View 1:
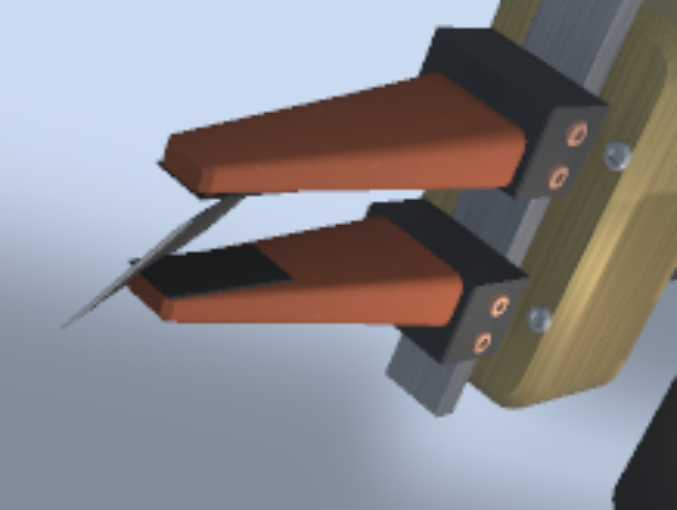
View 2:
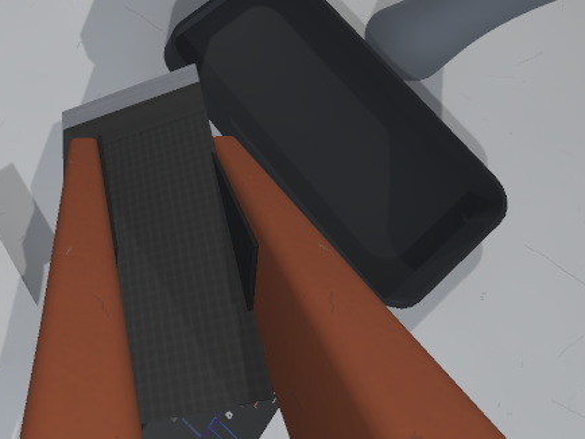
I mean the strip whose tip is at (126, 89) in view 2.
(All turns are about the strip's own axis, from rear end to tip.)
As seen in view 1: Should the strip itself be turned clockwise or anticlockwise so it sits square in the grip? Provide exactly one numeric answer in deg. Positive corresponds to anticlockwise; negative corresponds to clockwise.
29
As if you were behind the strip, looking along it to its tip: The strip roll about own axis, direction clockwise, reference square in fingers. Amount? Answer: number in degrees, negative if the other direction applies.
-29
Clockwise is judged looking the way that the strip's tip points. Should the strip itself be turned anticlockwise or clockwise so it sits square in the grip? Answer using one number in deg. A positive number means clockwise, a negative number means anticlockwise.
29
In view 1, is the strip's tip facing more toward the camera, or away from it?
toward
